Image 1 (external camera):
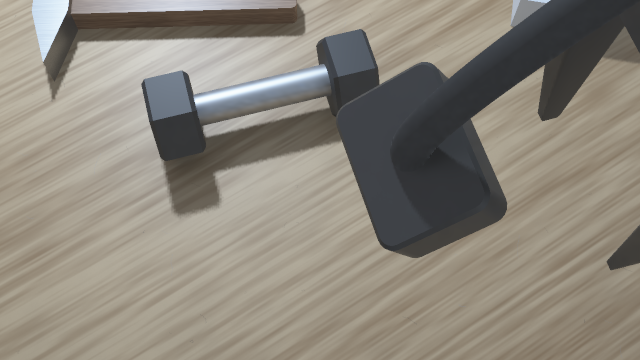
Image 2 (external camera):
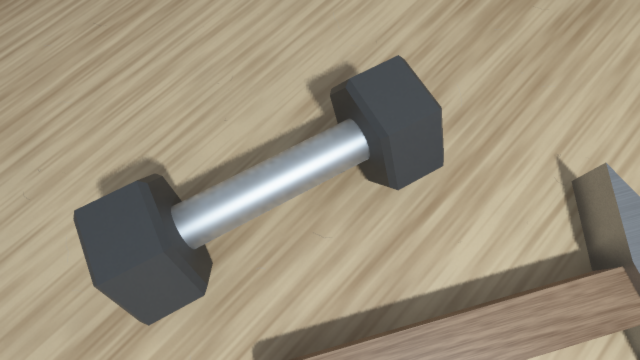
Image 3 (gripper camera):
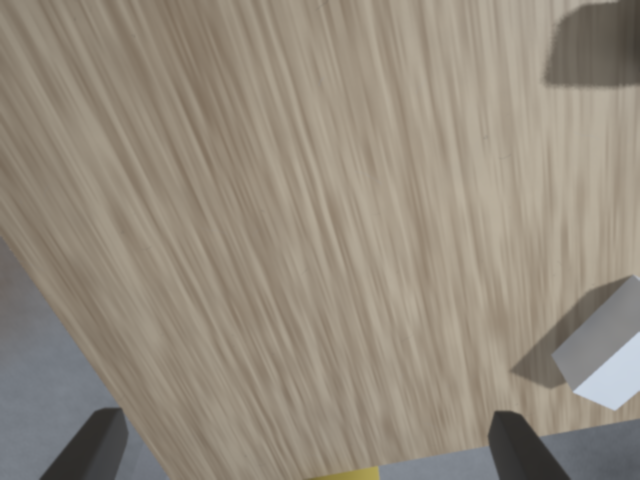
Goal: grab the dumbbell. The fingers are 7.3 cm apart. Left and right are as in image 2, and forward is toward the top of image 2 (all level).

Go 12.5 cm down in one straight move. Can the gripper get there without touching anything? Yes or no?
Yes
